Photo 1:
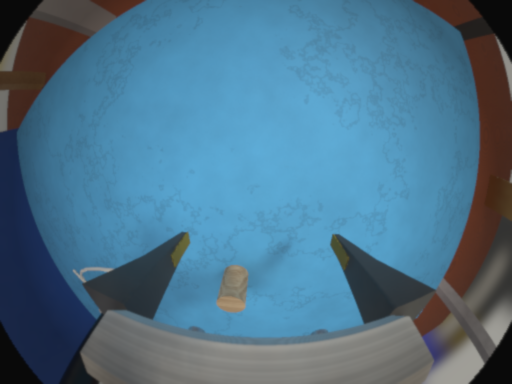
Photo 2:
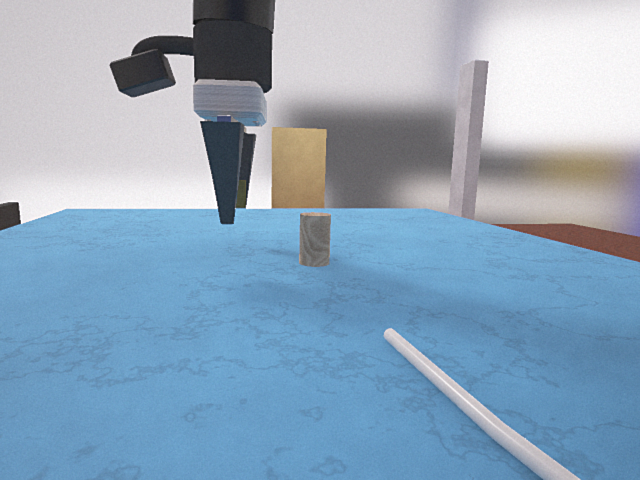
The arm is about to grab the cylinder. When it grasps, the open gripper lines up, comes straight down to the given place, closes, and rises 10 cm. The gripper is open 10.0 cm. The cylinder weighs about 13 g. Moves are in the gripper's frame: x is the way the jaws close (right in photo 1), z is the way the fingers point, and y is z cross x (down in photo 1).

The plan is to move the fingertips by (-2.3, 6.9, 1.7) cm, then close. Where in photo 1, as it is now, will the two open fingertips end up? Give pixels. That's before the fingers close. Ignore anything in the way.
(187, 281) and (286, 287)

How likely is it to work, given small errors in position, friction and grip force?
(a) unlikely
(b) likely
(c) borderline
b
